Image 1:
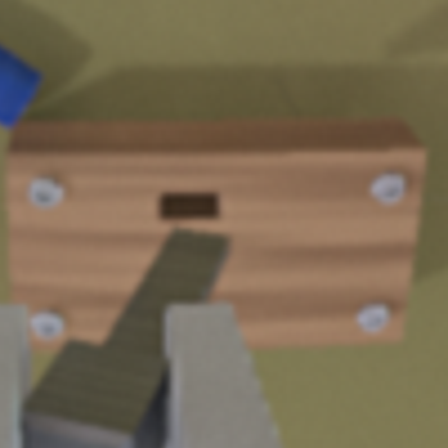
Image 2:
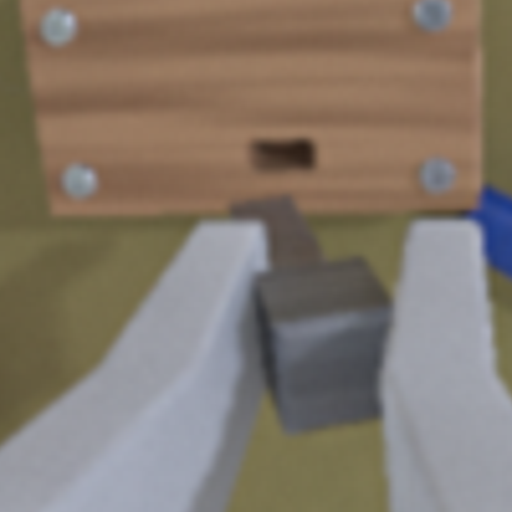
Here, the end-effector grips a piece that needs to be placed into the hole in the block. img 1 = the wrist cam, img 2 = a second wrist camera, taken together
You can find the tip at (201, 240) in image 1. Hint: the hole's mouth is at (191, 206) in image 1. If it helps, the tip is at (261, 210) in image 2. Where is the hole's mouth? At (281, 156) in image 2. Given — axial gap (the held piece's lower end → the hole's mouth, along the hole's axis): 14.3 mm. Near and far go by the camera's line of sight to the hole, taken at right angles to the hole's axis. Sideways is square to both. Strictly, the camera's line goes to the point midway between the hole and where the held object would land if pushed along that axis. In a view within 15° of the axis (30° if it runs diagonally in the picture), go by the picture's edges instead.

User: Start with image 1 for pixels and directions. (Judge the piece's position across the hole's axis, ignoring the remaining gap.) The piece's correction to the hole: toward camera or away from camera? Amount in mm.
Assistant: Away from camera, 1.8 mm.

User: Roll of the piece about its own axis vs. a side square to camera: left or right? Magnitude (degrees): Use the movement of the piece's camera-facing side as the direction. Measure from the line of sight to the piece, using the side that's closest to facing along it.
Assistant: left, 22°

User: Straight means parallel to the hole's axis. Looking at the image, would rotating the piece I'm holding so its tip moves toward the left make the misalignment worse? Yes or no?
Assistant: No

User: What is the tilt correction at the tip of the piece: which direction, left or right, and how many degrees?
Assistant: Left, 20°
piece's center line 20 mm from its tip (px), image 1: (156, 323)
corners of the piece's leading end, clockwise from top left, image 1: (172, 225), (231, 234), (230, 255), (171, 246)
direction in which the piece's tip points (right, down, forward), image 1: [0.35, -0.28, 0.89]
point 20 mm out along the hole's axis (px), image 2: (251, 215)
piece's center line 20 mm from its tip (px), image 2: (289, 268)
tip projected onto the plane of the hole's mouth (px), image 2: (281, 168)
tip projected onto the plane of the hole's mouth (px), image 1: (192, 195)
